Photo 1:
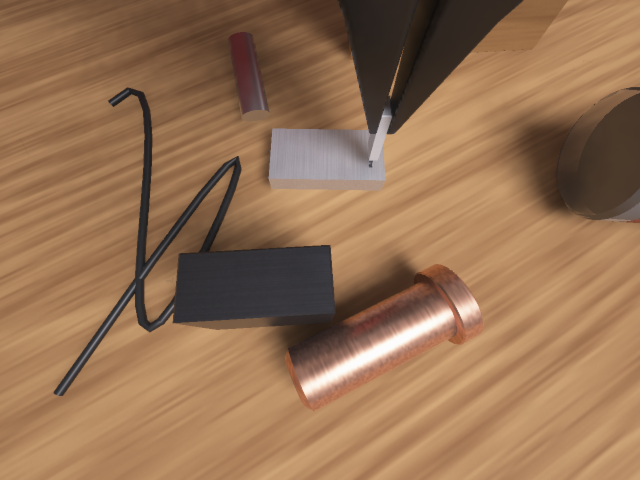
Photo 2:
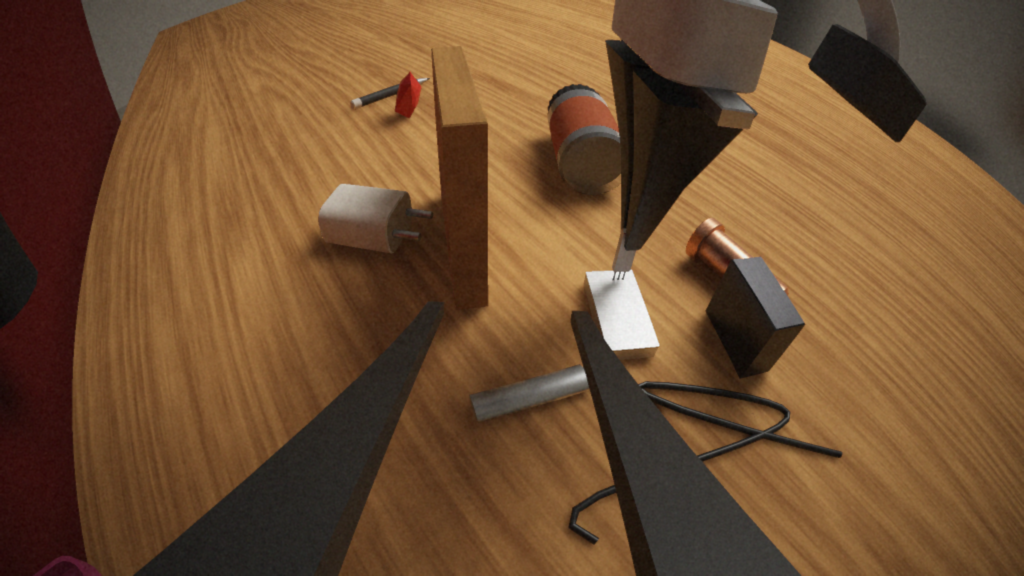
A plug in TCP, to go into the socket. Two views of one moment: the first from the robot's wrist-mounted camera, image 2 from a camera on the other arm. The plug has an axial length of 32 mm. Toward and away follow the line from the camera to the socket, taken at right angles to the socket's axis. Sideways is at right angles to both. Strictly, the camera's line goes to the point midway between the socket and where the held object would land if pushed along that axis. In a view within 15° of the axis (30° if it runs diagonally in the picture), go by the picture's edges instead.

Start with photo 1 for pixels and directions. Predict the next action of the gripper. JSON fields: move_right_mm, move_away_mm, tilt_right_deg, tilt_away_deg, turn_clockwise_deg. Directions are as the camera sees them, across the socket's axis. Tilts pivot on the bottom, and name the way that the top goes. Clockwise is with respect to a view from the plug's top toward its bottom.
{"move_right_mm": 0.1, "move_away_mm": 0.1, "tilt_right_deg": 0, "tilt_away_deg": 0, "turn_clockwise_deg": 0}

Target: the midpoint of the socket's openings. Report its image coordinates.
(370, 160)

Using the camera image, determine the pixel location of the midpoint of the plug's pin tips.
(370, 160)

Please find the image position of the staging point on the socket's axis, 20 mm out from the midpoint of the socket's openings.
(379, 129)

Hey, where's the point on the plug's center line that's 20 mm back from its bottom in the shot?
(379, 129)

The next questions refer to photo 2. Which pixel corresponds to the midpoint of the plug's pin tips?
(618, 279)

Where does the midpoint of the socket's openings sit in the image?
(618, 279)

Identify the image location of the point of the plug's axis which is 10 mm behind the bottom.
(622, 264)

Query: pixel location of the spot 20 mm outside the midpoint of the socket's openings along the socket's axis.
(626, 249)

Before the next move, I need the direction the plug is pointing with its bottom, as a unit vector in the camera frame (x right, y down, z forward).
[-0.02, 0.68, 0.73]

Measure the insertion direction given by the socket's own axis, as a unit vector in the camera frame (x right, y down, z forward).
[-0.02, 0.68, 0.74]

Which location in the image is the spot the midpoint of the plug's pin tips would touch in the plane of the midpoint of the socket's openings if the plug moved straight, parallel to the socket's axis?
(618, 279)

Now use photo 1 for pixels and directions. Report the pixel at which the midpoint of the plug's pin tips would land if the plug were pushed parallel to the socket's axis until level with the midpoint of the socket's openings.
(370, 160)
